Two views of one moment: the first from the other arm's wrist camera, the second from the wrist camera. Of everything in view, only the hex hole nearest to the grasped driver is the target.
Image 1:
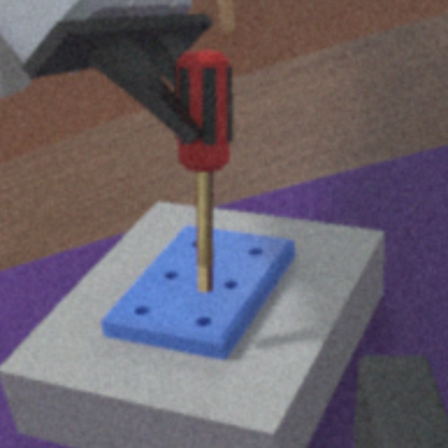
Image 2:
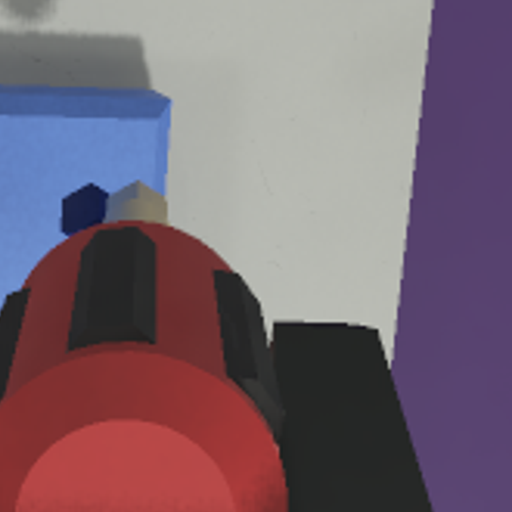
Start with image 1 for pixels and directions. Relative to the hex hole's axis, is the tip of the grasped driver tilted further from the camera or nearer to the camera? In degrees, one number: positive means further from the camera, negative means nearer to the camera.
-14
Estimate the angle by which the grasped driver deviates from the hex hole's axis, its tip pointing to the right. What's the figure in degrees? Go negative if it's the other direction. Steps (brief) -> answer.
Tip at (205, 290)
50 mm back along its center line: (204, 156)
If it were straight, that would be at (190, 168)
The difference has a component of 15.7 px to the right
At about 2.9 px/mm, that's 15.7 / 2.9 = 5.4 mm
Its tail end leans asin(5.4 / 50) = 6° that way, so its tip points to the left
Answer: -6
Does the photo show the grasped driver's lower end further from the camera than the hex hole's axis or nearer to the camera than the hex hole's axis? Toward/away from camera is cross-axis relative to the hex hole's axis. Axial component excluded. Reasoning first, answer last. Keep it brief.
Image 1: tip at (205, 290), hex hole at (203, 321)
Image 2: tip at (136, 212), hex hole at (89, 215)
Let g be the gap along the axis, d the offset away from image 1's camera, and s the offset to the right in image 1
s ≈ 2.3 mm
In image 1 it looks 11.1 mm out along the axis: 0.82 g + 0.57 d = 11.1
In image 2 it looks -3.1 mm across the axis (down is positive): 0.91 d - 0.42 s = -3.1
Solving: g = 15.2 mm, d = -2.3 mm
Answer: Nearer
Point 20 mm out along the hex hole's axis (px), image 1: (197, 277)
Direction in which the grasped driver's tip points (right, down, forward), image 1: [0.00, 0.92, 0.40]
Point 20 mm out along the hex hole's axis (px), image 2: (138, 254)
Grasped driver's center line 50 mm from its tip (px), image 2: (131, 349)
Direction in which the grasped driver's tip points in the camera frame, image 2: [0.02, -0.37, 0.93]
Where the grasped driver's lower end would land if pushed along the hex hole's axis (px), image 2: (99, 185)
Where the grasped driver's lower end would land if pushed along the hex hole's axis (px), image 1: (210, 324)
